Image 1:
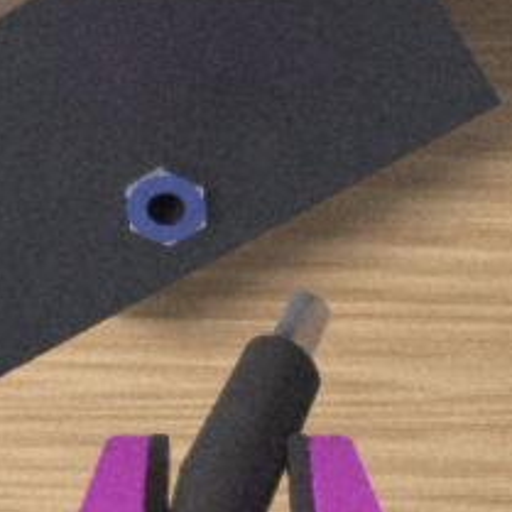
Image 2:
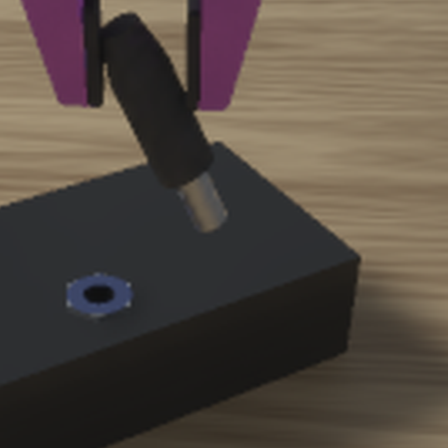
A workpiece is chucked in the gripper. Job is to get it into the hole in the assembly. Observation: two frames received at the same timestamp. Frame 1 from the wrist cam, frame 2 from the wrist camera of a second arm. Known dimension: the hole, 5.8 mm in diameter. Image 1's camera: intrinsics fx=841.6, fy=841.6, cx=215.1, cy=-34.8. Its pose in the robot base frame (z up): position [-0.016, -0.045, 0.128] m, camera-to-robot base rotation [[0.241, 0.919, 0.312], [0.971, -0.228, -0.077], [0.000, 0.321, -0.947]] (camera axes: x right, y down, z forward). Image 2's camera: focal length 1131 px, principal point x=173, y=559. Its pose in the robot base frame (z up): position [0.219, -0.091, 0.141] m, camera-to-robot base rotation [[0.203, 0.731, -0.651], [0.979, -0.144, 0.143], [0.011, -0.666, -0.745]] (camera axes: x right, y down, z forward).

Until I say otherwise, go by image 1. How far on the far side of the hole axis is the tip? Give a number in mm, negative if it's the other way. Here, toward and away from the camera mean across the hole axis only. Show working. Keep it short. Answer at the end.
Image 1: tip at x=311, y=305, hole at x=166, y=208
Image 2: tip at x=212, y=224, hole at x=99, y=294
Let g be the gap along the axis, d the offset away from image 1's camera, and s the offset to the right in image 1
s ≈ 19.3 mm
In image 1 it looks 10.3 mm out along the axis: 0.57 g + 0.81 d - 0.11 s = 10.3
In image 2 it looks 10.4 mm out along the axis: 0.82 g - 0.57 d - 0.04 s = 10.4
Solving: g = 16.3 mm, d = 3.9 mm
Answer: +3.9

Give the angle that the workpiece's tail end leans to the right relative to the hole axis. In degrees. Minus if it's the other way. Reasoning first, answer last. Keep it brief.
Tip at x=311, y=305
20 mm back along its center line: x=252, y=429
If it were straight, that would be at x=332, y=439
The difference has a component of 78.9 px to the left
At about 9.42 px/mm, that's 78.9 / 9.42 = 8.4 mm
Its tail end leans asin(8.4 / 20) = 25° that way, so its tip points to the right
Answer: -25
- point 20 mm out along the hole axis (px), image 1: x=156, y=306
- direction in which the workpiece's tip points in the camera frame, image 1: [0.42, -0.32, 0.85]
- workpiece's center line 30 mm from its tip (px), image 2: x=132, y=57
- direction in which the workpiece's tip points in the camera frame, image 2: [0.41, 0.59, 0.69]
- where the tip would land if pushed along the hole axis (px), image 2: x=209, y=308
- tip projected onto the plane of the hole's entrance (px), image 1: x=299, y=226
